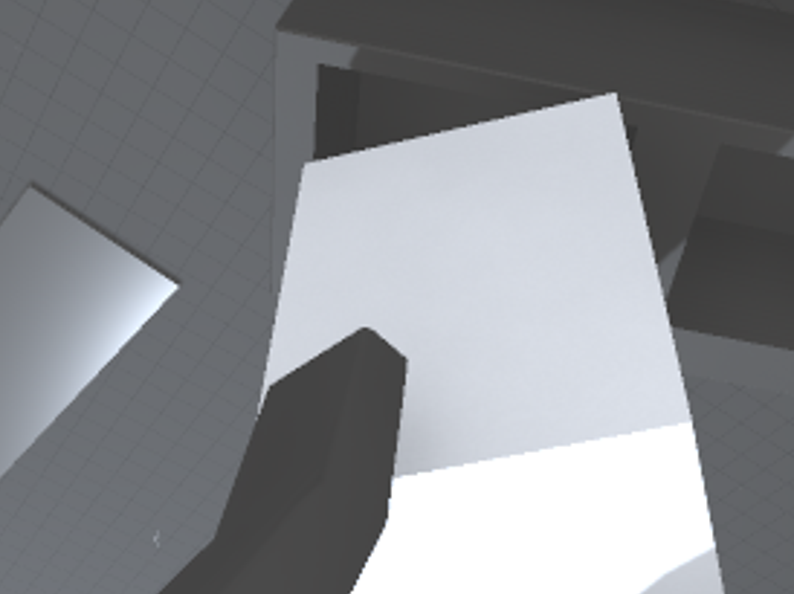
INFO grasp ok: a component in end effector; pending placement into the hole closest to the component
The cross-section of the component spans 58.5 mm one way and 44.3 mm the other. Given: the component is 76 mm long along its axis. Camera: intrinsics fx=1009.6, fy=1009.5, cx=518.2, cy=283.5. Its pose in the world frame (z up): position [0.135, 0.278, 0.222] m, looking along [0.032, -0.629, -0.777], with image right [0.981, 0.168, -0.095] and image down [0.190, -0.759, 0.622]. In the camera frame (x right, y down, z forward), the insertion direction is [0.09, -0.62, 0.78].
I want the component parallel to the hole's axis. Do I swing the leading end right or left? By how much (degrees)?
9 deg right

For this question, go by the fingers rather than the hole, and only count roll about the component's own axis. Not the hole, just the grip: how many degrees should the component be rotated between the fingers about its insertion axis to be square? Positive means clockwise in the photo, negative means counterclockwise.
-25°

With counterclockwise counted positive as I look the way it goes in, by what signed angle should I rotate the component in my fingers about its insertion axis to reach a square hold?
25°

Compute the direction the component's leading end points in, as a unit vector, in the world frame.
[-0.15, 0.03, -0.99]

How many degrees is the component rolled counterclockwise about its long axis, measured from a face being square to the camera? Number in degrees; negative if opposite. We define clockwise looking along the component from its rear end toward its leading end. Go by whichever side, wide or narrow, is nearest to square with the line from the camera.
12

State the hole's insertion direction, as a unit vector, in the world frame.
[0.00, 0.00, -1.00]

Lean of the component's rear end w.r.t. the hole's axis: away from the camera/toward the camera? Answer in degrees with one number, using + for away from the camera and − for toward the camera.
1

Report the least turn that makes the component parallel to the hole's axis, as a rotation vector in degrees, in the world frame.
[-2, -9, 0]

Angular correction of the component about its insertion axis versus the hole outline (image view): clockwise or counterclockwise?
clockwise

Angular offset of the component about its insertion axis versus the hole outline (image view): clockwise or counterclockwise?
counterclockwise
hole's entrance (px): (462, 196)
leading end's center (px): (487, 220)
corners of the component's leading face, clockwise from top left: (304, 163), (615, 92), (651, 272), (380, 328)
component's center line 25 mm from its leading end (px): (491, 308)
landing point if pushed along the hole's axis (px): (491, 204)
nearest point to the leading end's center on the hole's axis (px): (458, 213)
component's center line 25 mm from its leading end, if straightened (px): (470, 302)
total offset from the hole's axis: 0.006 m
